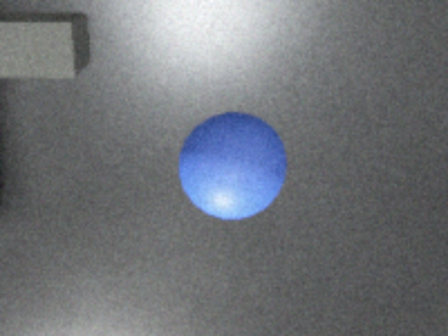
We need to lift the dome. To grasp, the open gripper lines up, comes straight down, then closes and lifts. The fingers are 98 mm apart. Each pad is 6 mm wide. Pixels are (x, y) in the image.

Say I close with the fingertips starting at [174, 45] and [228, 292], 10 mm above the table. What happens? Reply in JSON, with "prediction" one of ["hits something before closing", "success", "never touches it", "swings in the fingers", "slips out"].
{"prediction": "slips out"}
